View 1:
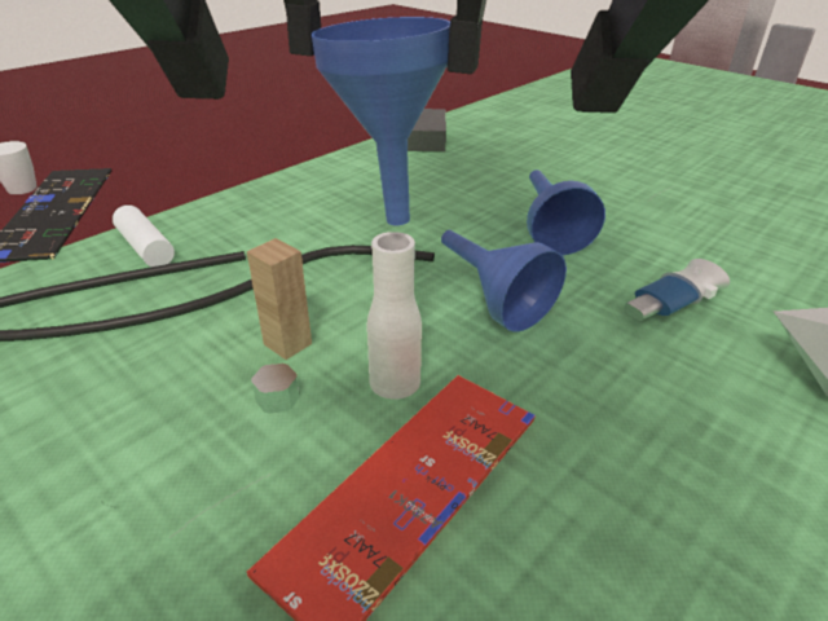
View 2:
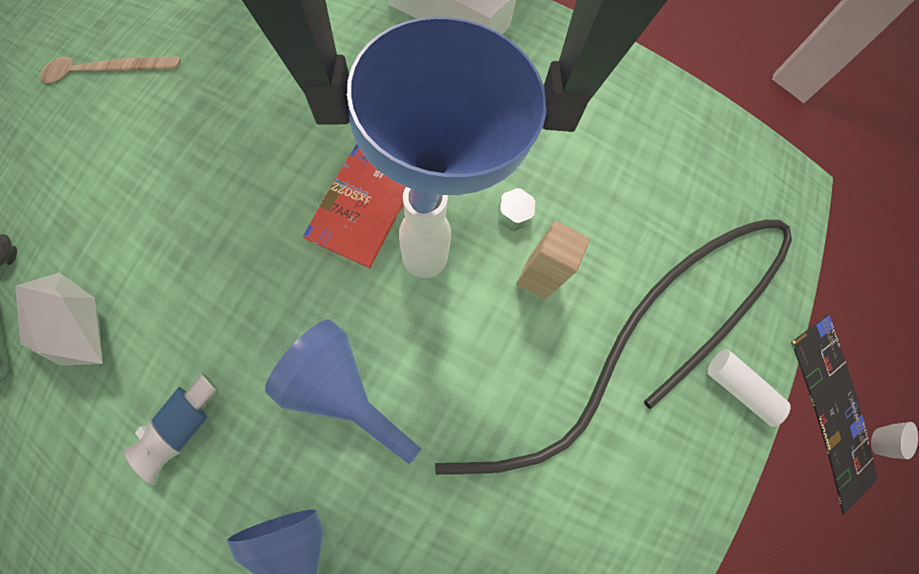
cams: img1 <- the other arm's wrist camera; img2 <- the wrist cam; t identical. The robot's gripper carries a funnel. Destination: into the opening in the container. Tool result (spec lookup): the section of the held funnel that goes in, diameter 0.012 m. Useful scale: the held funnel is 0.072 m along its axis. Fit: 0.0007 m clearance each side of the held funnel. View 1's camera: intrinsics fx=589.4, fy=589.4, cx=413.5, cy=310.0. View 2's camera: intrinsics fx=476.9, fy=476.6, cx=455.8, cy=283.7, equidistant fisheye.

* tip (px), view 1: [398, 220]
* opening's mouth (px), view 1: [393, 242]
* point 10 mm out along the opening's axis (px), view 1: [393, 220]
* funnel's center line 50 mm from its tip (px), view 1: [387, 93]
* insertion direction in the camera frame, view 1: [-0.01, 0.80, 0.59]
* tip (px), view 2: [423, 201]
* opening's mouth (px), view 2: [425, 196]
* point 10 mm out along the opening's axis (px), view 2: [425, 185]
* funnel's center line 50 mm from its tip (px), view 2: [438, 133]
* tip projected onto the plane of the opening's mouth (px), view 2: [423, 209]
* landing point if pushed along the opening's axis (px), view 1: [398, 236]

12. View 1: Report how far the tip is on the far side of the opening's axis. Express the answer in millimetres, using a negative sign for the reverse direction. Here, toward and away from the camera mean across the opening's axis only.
5.0

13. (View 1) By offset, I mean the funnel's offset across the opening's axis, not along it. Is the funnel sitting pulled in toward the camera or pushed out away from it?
Pushed out away from the camera, 5.0 mm.

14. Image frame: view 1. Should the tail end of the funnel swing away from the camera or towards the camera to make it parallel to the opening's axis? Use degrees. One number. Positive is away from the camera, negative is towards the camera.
-3

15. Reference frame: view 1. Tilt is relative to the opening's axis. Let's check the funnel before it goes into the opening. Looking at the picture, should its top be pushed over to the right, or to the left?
Right

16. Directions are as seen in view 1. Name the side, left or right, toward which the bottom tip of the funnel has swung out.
right
